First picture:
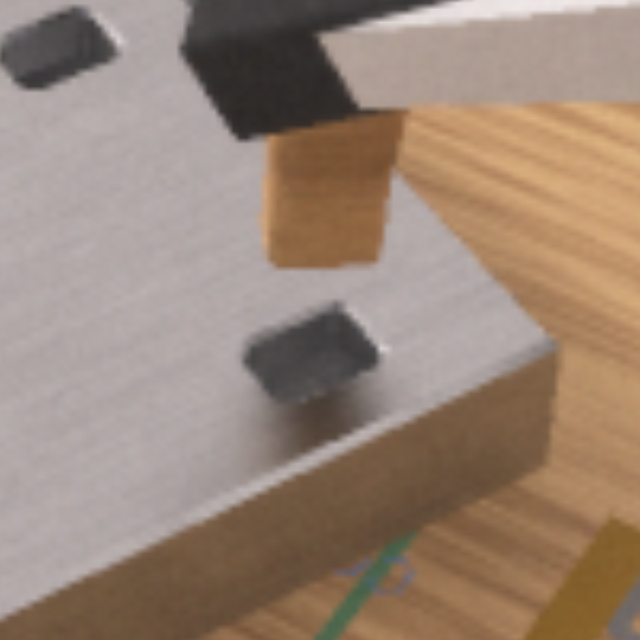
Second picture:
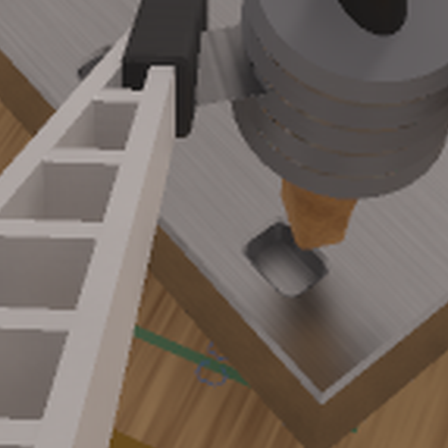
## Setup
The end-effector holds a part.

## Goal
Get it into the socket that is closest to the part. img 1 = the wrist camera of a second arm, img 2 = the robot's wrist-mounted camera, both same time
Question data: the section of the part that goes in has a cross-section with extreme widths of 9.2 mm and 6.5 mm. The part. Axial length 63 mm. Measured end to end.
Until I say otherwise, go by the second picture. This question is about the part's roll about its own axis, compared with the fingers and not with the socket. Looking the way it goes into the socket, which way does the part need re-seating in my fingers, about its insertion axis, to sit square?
Clockwise
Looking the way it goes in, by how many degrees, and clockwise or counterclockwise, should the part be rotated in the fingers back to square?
It should be rotated 18° clockwise back to square.
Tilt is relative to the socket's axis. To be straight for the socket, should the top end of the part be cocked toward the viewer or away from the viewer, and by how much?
Away from the viewer, 3°
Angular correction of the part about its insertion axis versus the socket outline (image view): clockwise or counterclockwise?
counterclockwise
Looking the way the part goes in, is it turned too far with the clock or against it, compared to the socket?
With it
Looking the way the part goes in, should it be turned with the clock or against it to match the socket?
Against it
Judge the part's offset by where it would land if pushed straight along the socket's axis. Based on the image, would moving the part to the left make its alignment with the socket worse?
No
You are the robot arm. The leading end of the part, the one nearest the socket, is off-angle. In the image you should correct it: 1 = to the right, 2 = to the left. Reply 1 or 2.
1
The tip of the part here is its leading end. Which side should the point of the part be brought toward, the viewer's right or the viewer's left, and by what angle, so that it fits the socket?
The viewer's right, 5°
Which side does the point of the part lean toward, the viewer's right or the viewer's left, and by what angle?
The viewer's left, 5°
